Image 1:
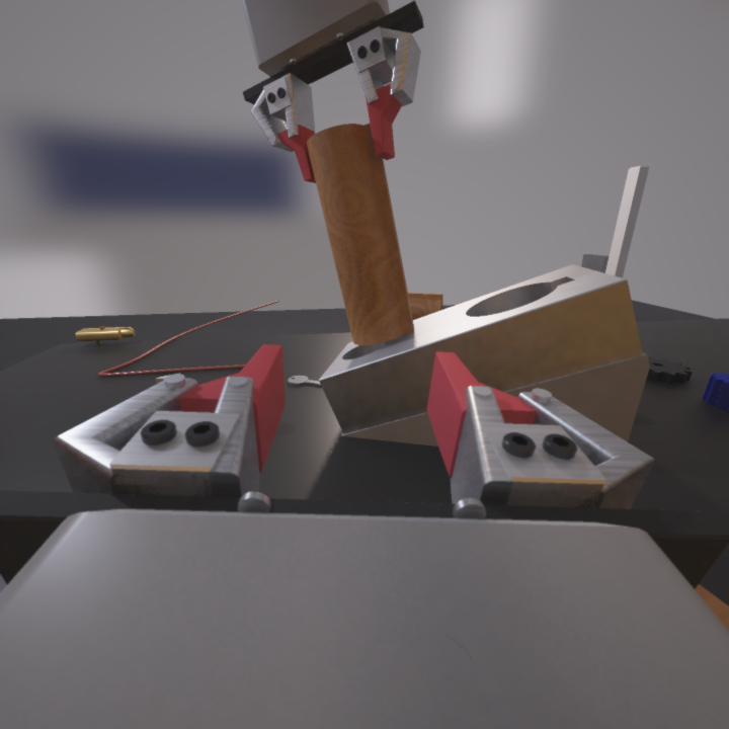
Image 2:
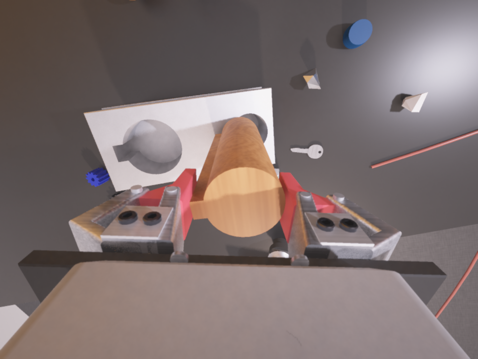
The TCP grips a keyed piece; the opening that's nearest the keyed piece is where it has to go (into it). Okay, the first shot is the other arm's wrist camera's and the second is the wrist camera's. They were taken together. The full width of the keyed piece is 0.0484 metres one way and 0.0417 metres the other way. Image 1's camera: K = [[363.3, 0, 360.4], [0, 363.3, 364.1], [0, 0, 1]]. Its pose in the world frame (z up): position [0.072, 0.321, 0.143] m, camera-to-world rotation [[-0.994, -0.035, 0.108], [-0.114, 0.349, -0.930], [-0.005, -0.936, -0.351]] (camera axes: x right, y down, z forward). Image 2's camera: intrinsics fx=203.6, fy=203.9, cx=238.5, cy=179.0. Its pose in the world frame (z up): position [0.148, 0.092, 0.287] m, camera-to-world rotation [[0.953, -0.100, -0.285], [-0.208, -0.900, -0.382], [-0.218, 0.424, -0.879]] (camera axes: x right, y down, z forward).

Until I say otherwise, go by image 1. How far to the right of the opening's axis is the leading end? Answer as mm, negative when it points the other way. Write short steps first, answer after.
Leading end at [379, 337], opening at [367, 347]
Gap along the axis ≈ 4.8 mm
Pushed straight in, it lands at [381, 342]
Its miss has a component of 15.0 px right
Scale that way ≈ 1.27 px/mm
Offset = 15.0 / 1.27 = 11.8 mm
So: 11.8
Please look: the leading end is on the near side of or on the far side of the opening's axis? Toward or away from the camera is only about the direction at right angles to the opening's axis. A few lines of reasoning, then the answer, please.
Image 1: leading end at [379, 337], opening at [367, 347]
Image 2: leading end at [240, 135], opening at [249, 133]
Let g be the gap along the axis, d the offset away from image 1's camera, and s the offset to the right in image 1
s ≈ 11.8 mm
In image 1 it looks 4.1 mm out along the axis: 0.98 g + 0.22 d = 4.1
In image 2 it looks -6.4 mm out along the axis: 0.28 g + 0.85 d - 0.45 s = -6.4
Solving: g = 4.8 mm, d = -2.9 mm
So: near side
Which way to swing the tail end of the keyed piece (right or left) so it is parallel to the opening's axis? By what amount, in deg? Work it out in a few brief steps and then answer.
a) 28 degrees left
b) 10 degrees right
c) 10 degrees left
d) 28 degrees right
Leading end at [379, 337]
50 mm back along its center line: [365, 272]
If it were straight, that would be at [355, 276]
The difference has a component of 11.2 px right
At about 1.34 px/mm, that's 11.2 / 1.34 = 8.4 mm
Its tail end leans asin(8.4 / 50) = 10° that way, so its leading end points left
So: c
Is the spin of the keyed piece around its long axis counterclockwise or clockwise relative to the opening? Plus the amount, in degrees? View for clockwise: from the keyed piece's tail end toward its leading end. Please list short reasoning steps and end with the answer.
Across its leading end, its midline runs from [350, 342] to [409, 331]
Matched to the opening, that would run from [350, 342] to [409, 331]
So it's rolled about 0°
So: 0 degrees
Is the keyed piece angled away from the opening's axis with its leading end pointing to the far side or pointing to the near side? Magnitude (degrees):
1 degree to the far side
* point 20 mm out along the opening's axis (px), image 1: [358, 324]
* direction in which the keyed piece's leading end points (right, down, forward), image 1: [0.22, 0.94, 0.27]
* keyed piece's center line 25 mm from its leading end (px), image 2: [240, 142]
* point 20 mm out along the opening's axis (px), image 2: [253, 136]
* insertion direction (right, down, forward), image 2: [-0.17, -0.39, 0.91]
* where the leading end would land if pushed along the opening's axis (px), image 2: [239, 135]
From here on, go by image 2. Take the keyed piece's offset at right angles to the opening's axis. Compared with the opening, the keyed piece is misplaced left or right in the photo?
Left
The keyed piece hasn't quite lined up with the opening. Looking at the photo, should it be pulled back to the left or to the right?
It should be pulled back to the right.
